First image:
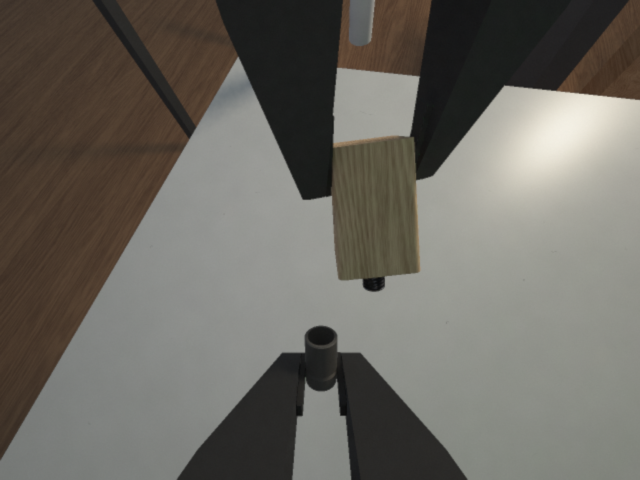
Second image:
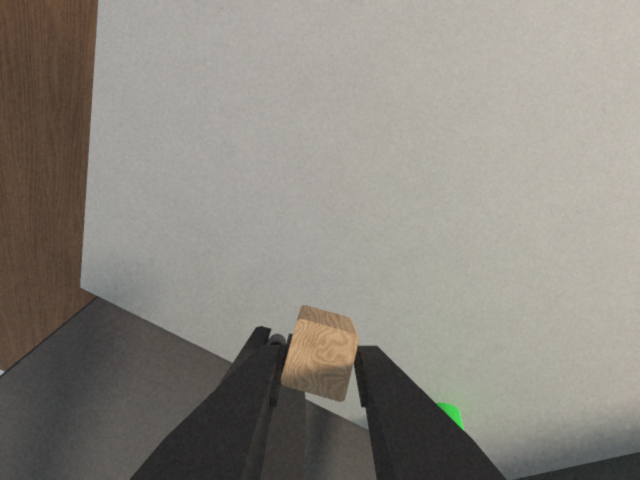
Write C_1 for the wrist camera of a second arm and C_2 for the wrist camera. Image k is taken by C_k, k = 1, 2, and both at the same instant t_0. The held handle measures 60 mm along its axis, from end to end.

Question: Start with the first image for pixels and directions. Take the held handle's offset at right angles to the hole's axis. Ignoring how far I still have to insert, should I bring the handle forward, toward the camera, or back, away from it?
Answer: I should bring it forward.

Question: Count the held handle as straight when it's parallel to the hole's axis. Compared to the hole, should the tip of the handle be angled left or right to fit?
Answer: Left.

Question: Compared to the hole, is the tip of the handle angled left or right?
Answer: Right.

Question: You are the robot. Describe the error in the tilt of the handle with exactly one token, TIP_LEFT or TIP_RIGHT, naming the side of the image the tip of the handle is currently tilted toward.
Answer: TIP_RIGHT

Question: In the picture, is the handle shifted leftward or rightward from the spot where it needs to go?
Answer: It's shifted rightward.

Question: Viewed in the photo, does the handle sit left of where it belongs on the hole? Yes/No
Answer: No

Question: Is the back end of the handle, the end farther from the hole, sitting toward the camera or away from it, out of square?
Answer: Toward the camera
